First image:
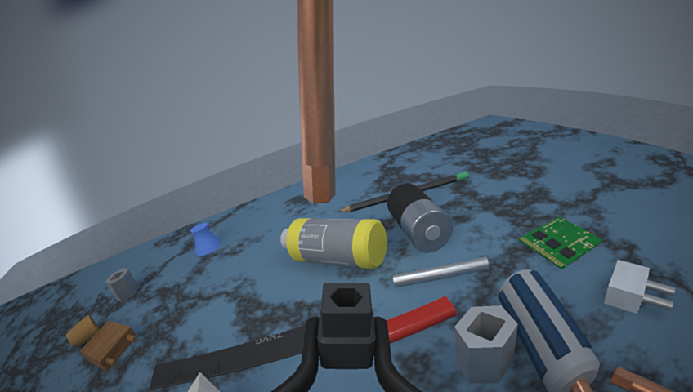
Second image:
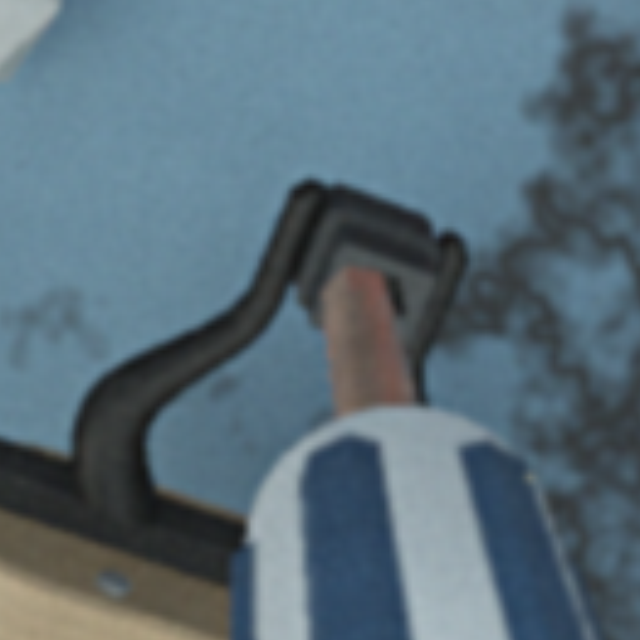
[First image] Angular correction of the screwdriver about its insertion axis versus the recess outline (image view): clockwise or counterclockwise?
clockwise

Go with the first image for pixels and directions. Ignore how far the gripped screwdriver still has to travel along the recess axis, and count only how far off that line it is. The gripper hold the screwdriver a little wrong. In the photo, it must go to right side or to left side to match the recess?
Right side

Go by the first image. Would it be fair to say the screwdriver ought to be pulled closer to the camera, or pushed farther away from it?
pulled

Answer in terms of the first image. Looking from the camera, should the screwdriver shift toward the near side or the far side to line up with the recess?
Near side
